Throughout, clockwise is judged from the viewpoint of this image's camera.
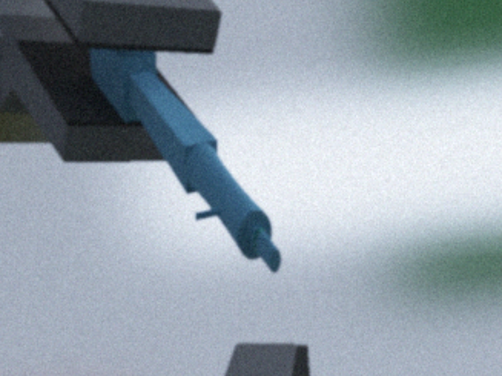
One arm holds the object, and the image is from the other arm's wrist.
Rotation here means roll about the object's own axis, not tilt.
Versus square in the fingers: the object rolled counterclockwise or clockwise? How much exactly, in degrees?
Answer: 12° counterclockwise
